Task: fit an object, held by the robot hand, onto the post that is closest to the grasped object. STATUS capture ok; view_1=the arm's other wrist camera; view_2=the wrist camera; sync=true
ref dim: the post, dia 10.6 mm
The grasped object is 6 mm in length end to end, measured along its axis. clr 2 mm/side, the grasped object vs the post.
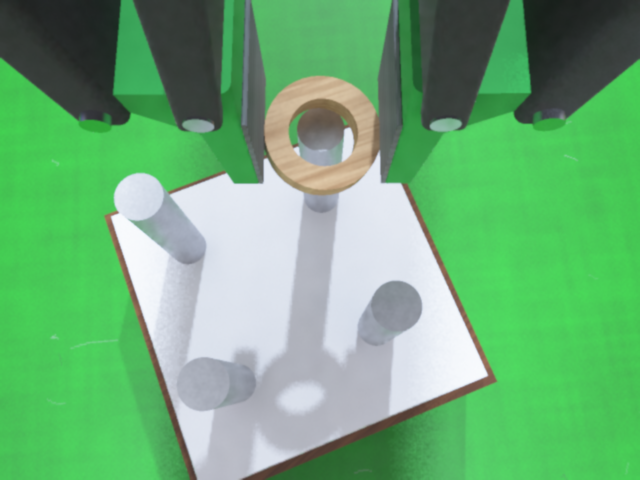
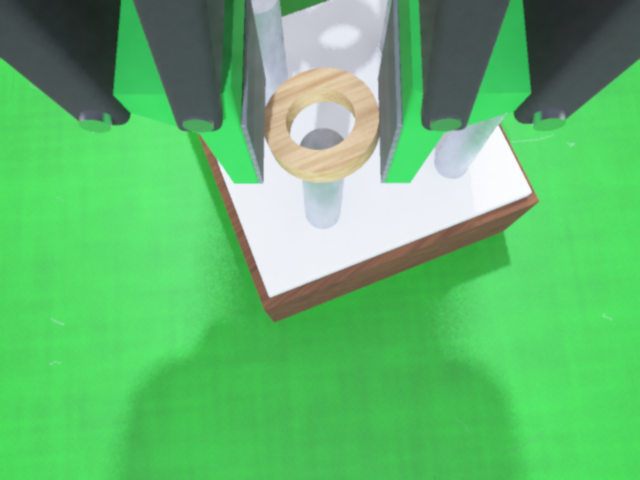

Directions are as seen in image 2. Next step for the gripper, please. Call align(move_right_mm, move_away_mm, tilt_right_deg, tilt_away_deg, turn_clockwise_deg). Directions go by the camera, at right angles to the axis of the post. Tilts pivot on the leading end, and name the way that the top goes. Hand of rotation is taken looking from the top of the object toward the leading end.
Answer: align(-0.1, -3.6, 8, -5, 0)
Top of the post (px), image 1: (320, 128)
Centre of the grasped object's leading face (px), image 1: (320, 140)
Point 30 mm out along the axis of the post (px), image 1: (320, 56)
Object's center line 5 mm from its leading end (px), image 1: (323, 132)
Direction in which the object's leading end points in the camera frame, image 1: [-0.13, 0.15, 0.98]
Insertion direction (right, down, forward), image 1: [0.00, 0.23, 0.97]
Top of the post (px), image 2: (323, 150)
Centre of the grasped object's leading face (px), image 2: (323, 131)
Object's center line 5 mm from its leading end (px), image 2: (320, 119)
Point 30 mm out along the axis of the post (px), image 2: (323, 83)
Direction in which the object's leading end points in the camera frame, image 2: [0.13, 0.31, 0.94]
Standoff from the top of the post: 2.0 mm
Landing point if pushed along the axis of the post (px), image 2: (323, 135)
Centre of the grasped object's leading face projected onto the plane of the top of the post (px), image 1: (320, 144)
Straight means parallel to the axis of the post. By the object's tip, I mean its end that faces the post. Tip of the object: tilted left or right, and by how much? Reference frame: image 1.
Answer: Left by 7.5°
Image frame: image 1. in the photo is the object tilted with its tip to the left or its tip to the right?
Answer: left
